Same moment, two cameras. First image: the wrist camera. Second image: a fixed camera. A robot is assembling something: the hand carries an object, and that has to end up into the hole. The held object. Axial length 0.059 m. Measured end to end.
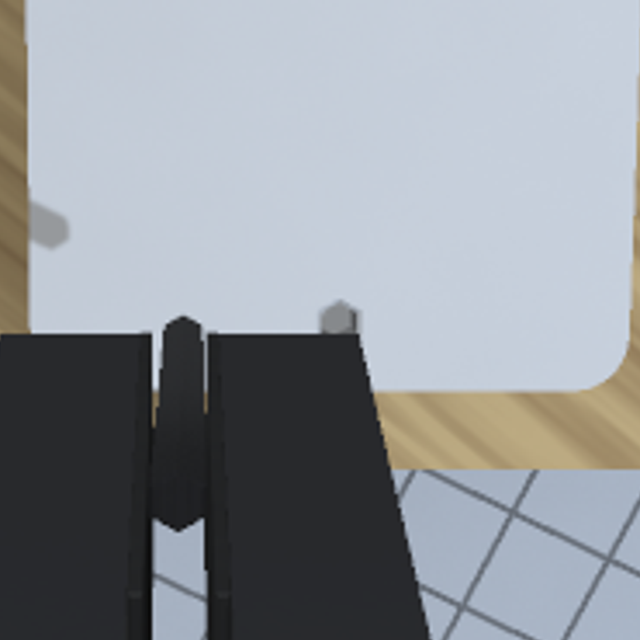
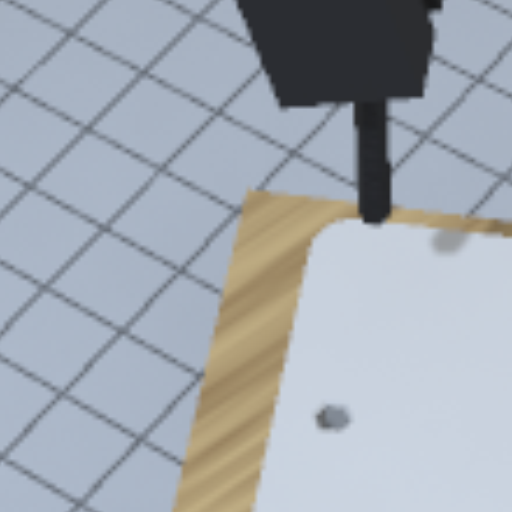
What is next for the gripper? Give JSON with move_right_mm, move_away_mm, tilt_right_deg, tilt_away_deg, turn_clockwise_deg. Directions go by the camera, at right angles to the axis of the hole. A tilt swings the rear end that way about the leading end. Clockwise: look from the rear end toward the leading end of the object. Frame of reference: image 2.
{"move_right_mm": -6.5, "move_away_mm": -20.4, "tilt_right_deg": 2, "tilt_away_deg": -1, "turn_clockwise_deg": 0}
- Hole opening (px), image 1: [338, 323]
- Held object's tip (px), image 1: [183, 335]
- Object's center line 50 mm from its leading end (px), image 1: [179, 466]
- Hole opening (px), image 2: [332, 415]
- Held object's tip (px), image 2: [374, 215]
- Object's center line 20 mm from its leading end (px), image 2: [371, 130]
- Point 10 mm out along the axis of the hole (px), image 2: [332, 377]
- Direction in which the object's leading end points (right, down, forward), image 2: [0.09, 0.65, 0.75]
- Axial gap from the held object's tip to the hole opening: 25.8 mm
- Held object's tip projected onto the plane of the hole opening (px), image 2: [373, 317]
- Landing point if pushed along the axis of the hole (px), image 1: [182, 299]
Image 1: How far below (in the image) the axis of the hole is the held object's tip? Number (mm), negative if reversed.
-3.4
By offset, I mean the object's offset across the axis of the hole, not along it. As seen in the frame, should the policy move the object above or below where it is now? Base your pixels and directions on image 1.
Below
